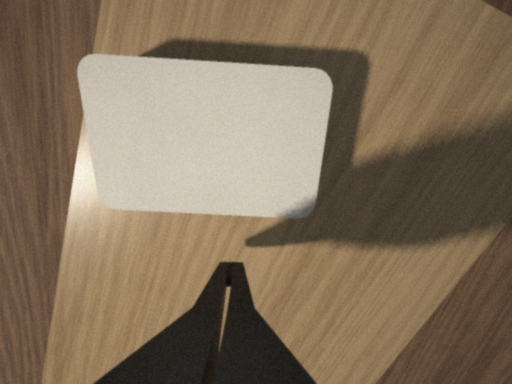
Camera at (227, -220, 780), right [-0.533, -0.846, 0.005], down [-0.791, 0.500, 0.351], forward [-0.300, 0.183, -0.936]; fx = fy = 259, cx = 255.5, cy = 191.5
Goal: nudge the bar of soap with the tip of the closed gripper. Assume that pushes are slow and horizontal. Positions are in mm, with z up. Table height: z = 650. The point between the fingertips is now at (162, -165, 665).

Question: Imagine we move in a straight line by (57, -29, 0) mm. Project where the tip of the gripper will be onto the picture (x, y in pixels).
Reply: (212, 144)

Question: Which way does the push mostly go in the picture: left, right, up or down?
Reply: up

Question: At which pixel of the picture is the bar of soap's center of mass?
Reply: (212, 139)

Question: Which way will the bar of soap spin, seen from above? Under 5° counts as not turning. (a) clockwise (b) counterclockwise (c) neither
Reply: c
